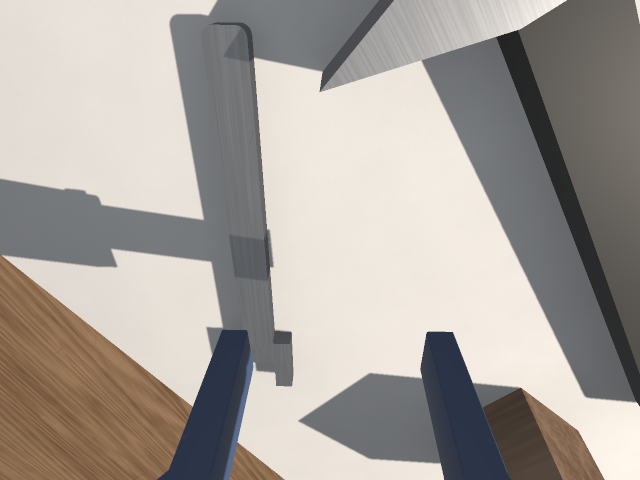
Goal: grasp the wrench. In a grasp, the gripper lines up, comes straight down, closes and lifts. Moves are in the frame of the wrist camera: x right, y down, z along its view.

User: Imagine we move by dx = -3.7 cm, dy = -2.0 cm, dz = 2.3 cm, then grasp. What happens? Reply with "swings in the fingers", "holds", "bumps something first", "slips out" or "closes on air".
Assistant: closes on air

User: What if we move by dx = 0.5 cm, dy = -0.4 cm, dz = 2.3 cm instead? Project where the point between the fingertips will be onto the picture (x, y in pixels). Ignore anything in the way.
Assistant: (346, 325)

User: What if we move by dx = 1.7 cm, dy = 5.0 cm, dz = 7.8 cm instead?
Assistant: (360, 400)

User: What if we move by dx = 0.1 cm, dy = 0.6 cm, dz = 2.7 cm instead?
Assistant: (334, 347)

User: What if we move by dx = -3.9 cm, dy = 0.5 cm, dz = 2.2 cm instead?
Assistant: (242, 346)
